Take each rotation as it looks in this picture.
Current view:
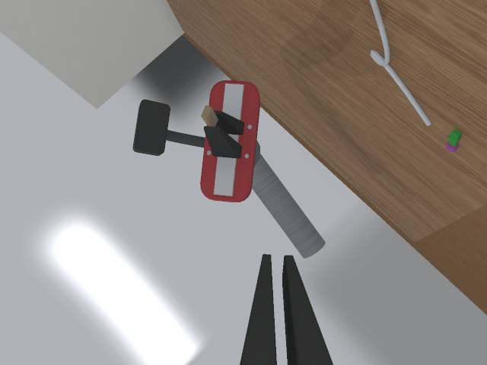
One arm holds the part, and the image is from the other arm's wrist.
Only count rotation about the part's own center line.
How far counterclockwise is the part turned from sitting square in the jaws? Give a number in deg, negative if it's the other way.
-16
